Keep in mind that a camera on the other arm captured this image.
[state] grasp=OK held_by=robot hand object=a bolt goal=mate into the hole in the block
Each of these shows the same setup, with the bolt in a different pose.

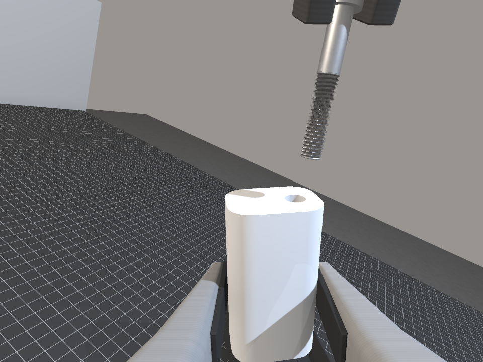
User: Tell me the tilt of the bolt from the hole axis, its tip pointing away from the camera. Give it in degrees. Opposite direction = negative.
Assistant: -3.6
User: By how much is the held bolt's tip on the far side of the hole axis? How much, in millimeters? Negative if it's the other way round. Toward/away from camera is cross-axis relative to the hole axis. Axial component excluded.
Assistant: -1.9
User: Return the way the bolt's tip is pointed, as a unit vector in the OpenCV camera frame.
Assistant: [-0.14, 0.95, 0.27]

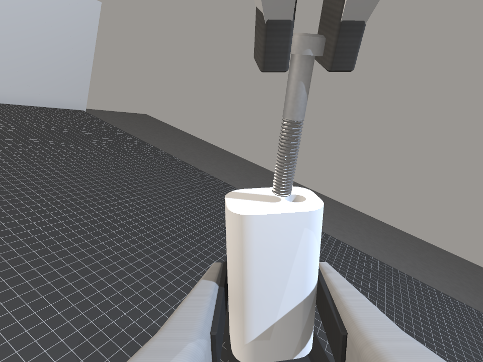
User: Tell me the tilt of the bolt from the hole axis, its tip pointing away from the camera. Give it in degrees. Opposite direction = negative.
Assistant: 6.5
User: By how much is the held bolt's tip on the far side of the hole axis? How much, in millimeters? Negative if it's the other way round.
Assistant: -2.1
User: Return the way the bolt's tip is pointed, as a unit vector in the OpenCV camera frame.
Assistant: [-0.08, 0.90, 0.43]

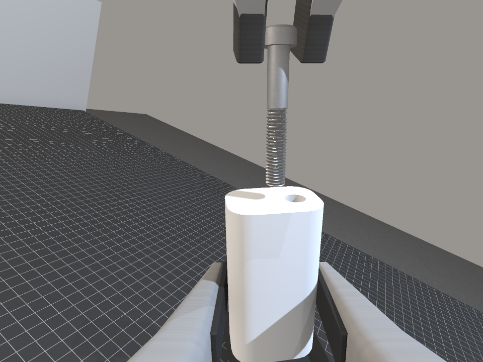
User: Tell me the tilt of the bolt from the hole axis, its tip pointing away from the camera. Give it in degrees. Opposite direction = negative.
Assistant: 0.0
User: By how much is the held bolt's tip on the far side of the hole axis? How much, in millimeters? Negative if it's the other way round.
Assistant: -1.1
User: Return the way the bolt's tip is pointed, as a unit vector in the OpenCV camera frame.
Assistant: [0.01, 0.95, 0.31]

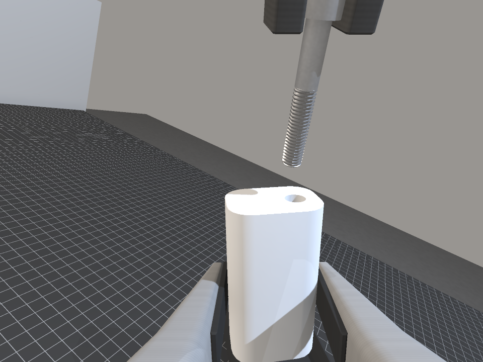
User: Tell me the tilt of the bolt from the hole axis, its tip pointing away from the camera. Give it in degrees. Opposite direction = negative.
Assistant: 17.4
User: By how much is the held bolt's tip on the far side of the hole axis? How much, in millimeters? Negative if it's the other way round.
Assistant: 1.0
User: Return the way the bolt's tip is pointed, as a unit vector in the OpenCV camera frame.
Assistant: [-0.06, 0.81, 0.59]
